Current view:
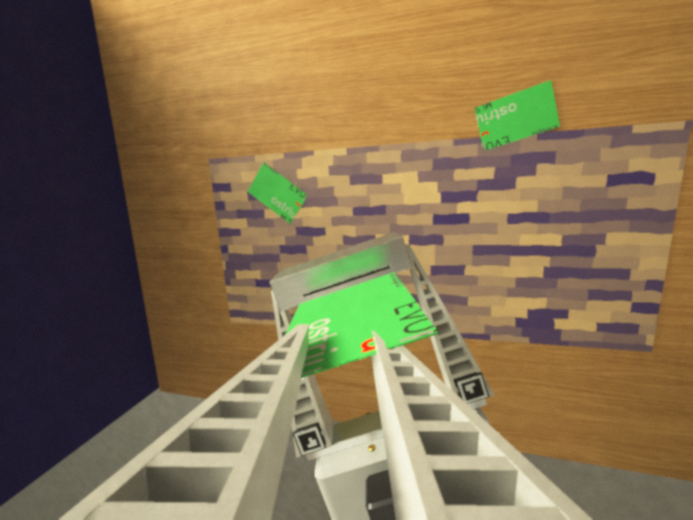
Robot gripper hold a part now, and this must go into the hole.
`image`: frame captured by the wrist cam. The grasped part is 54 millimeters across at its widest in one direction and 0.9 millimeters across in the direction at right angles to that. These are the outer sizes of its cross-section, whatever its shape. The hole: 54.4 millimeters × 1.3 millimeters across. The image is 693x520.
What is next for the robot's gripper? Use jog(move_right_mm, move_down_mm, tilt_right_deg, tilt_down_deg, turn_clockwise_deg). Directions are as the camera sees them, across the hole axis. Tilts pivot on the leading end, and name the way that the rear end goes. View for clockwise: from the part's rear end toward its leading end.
jog(0.0, -0.1, 0, 0, 0)

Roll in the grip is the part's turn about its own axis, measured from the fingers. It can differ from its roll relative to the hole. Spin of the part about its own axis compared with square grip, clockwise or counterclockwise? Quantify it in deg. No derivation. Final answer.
20 degrees counterclockwise

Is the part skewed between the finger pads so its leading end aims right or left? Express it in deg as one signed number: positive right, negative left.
0
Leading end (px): (346, 288)
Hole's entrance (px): (346, 281)
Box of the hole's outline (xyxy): [305, 266, 388, 296]
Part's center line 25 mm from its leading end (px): (347, 301)
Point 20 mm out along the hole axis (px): (346, 289)
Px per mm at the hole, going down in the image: 1.6
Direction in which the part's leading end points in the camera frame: [0.00, -0.16, 0.99]

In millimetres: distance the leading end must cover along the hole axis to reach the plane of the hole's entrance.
Hard to tell when looking along the axis: about 14 to 34 mm. A side view would settle it.
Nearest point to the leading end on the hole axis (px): (346, 288)
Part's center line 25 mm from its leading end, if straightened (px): (347, 301)
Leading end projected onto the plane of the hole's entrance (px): (346, 281)
